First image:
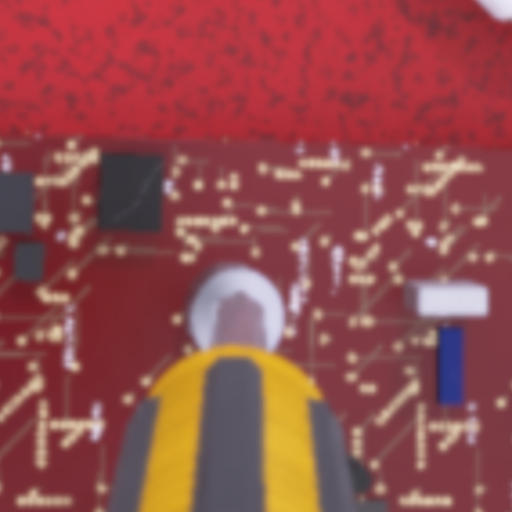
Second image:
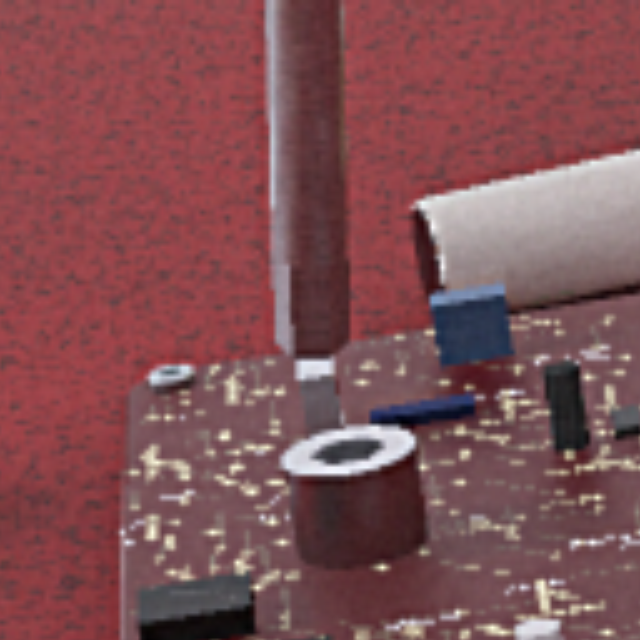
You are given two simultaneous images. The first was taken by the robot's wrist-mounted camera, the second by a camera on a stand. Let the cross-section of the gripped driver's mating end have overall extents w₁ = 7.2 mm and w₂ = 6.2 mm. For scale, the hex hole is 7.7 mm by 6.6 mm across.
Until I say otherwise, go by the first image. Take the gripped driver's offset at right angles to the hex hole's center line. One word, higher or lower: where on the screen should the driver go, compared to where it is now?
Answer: lower
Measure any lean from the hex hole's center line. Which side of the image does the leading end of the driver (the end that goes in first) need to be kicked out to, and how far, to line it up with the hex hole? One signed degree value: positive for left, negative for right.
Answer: 10°
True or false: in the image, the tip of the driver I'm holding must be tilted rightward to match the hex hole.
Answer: False
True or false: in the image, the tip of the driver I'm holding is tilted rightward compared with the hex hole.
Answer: True
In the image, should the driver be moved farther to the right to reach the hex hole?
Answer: Yes
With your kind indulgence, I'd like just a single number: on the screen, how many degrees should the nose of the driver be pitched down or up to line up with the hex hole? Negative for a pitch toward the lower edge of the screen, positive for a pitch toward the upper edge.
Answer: -7°
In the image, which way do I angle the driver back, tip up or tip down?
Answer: Tip down
